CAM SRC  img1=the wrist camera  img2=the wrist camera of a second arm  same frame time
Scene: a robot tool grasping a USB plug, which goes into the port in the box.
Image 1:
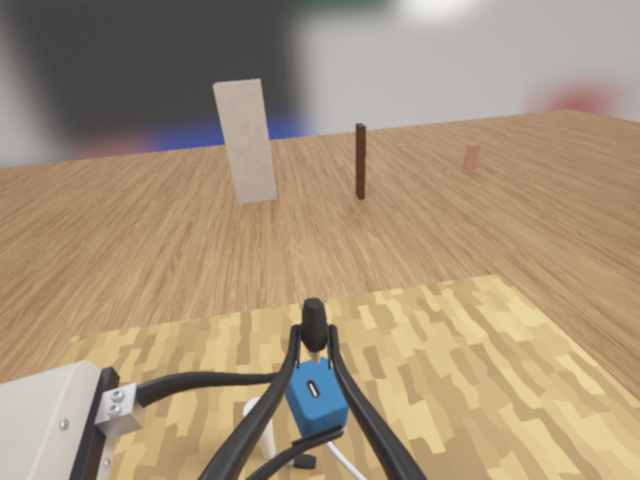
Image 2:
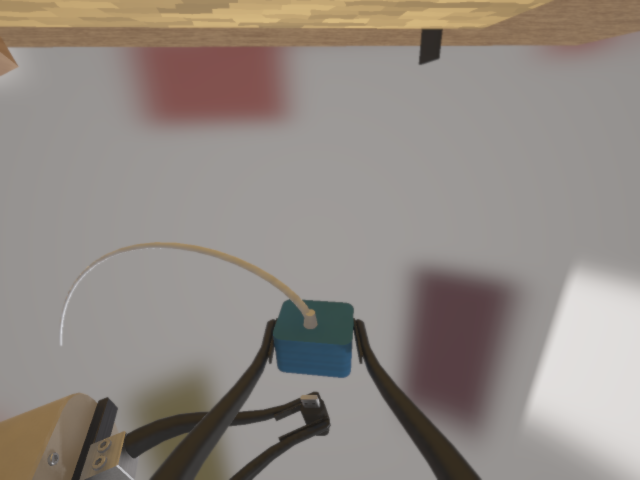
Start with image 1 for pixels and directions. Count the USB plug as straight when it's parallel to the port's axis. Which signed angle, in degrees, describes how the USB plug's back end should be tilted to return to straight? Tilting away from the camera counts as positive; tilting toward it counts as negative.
-10.6°
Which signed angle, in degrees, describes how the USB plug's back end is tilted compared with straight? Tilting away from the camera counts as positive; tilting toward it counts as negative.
+10.6°
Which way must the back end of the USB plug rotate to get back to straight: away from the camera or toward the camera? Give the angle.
Toward the camera, 10.6°
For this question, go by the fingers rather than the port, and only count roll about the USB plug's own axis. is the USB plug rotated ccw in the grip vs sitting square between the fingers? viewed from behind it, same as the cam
yes
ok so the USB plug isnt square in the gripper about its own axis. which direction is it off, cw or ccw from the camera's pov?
ccw
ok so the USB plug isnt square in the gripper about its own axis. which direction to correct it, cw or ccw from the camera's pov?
cw
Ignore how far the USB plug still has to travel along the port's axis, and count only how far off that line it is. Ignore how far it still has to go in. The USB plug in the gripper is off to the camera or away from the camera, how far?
To the camera, 2.6 mm.
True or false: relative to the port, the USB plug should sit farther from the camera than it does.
True
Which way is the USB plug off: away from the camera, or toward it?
toward
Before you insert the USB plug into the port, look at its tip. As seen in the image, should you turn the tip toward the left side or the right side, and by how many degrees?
The left side, 3.7 degrees
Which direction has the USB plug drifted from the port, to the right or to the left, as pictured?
It has drifted to the left.
